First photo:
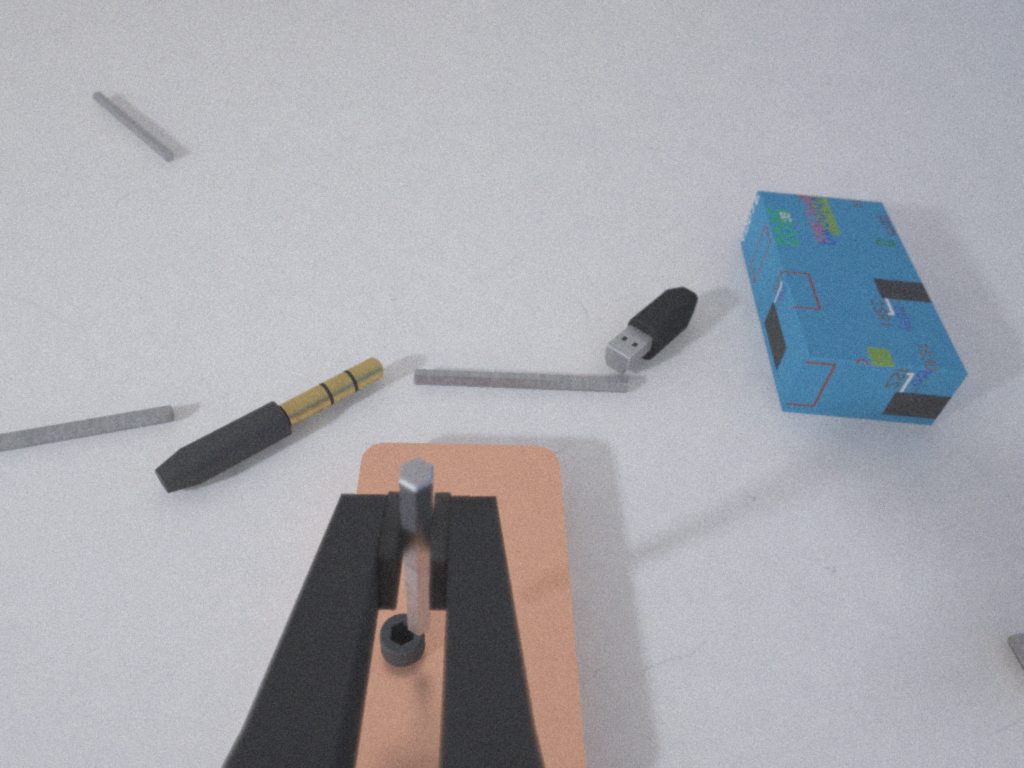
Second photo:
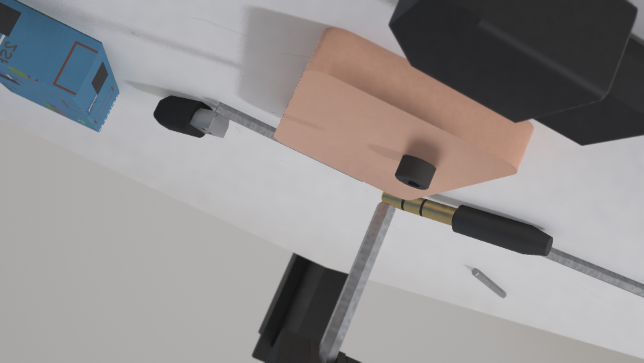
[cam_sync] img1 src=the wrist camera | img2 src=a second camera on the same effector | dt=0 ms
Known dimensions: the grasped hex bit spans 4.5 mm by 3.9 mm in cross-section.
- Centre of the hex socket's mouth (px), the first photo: (402, 633)
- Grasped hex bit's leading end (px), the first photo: (419, 623)
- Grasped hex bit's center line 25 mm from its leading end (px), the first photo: (418, 575)
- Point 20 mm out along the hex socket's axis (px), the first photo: (397, 580)
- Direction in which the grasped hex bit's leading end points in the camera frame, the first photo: [-0.09, 0.56, 0.82]
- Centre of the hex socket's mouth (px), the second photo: (410, 182)
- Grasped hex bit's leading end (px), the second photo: (387, 205)
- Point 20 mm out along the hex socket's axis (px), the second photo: (378, 260)
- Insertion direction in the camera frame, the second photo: [0.40, -0.90, 0.16]
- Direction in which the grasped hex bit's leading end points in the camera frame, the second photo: [0.39, -0.86, 0.32]
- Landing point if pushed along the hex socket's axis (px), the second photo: (399, 175)
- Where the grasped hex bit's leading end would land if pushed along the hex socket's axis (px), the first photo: (420, 642)
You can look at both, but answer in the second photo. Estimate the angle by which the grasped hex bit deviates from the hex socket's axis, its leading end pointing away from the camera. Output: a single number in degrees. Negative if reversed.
10
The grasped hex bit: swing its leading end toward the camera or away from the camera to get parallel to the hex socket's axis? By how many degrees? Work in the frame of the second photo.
10° toward
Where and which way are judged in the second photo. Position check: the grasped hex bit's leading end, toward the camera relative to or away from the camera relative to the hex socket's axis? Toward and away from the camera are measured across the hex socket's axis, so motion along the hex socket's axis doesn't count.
Toward
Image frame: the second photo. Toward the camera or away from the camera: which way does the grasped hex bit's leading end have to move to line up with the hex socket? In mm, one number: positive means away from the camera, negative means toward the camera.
3
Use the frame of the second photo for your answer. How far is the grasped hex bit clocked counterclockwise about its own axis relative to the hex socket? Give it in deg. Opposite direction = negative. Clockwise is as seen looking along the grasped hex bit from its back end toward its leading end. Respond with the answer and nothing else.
0
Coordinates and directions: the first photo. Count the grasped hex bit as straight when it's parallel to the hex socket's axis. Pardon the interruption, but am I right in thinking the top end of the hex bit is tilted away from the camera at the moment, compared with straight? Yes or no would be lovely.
No
